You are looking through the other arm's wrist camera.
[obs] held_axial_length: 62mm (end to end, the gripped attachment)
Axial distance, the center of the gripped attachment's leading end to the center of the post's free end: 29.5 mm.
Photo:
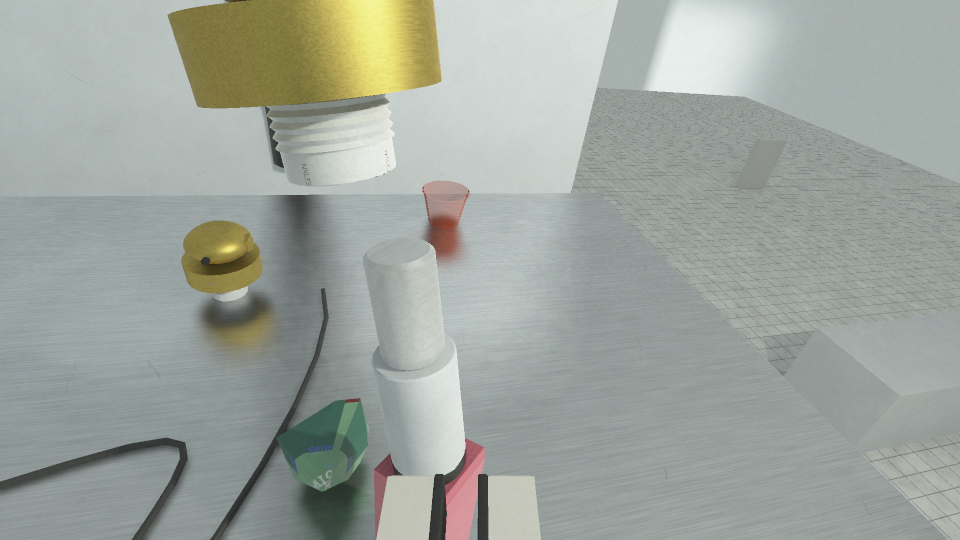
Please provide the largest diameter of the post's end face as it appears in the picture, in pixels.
64 px
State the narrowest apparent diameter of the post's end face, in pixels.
26 px
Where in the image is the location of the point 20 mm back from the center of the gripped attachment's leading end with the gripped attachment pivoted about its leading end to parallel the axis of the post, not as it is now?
(327, 90)
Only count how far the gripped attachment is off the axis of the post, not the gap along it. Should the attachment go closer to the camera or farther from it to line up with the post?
Farther
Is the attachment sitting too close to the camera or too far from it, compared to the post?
Too close
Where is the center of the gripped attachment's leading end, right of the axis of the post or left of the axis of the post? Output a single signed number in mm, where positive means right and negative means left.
-11.6
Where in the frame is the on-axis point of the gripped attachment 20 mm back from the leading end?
(326, 90)
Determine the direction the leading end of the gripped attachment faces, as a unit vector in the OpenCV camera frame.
[0.08, 0.89, 0.44]
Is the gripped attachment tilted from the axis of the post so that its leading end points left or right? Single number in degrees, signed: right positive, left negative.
+1
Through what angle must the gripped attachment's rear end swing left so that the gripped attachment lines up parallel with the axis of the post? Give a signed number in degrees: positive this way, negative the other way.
-1
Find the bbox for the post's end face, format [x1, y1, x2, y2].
[367, 237, 430, 264]
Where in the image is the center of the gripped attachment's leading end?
(343, 171)
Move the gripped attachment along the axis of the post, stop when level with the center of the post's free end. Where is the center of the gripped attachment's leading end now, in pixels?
(362, 270)
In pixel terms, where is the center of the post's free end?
(398, 250)
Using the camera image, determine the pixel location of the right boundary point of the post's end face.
(429, 245)
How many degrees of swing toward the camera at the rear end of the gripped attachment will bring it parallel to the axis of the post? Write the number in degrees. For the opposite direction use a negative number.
+2
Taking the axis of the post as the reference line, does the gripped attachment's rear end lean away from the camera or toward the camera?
Away
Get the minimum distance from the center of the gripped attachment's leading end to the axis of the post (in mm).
15.4 mm
